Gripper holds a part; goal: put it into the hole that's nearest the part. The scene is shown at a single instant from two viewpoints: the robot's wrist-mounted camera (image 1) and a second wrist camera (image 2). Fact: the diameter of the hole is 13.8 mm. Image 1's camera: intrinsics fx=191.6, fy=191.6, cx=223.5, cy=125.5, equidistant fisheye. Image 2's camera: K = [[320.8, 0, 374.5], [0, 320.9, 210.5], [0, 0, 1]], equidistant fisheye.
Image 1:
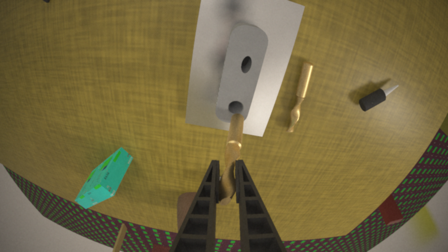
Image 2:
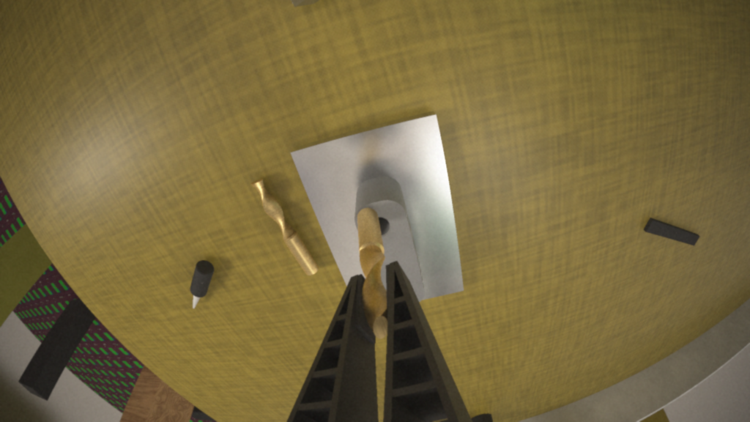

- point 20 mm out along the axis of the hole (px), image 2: (379,247)
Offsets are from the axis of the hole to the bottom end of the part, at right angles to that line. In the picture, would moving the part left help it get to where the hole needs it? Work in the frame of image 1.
Yes
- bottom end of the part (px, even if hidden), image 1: (237,118)
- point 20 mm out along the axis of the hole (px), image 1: (235,119)
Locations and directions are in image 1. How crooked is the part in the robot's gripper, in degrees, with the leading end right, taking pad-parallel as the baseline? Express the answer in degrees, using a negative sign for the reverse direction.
8
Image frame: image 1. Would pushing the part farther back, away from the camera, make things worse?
Yes
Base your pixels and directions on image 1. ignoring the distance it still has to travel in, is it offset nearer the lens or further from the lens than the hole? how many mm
further from the lens, 11 mm
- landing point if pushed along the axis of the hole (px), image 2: (367,215)
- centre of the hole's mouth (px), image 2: (378,227)
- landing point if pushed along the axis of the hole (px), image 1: (237,117)
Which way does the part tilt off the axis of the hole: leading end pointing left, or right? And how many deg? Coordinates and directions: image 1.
6° right
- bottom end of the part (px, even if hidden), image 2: (367,216)
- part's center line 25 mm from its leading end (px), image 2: (370,237)
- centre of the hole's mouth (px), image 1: (235,107)
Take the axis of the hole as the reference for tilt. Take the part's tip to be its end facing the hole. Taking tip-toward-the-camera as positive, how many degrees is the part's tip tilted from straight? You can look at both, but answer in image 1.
3 degrees
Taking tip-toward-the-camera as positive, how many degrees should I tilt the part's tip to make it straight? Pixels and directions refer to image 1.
-3 degrees
